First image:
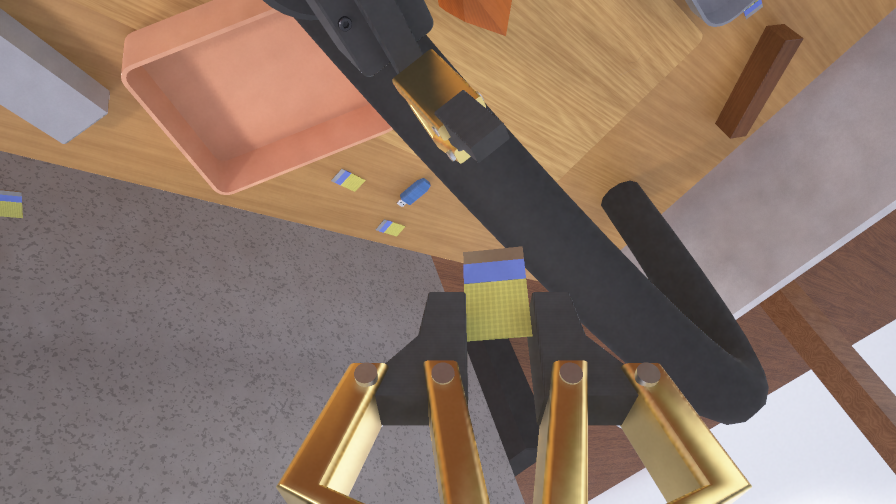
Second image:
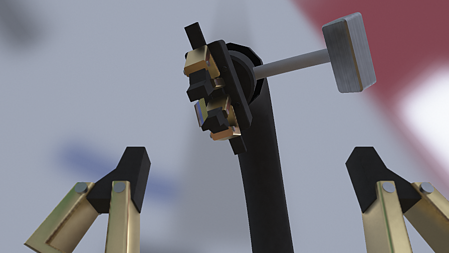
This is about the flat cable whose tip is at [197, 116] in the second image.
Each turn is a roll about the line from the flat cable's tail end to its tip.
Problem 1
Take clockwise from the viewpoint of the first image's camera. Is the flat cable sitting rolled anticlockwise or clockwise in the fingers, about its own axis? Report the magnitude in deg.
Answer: 9 deg anticlockwise
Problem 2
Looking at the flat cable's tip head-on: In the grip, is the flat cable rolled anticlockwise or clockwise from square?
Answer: Clockwise
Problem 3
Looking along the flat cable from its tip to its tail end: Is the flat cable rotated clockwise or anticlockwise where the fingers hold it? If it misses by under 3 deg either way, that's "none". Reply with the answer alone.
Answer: Clockwise
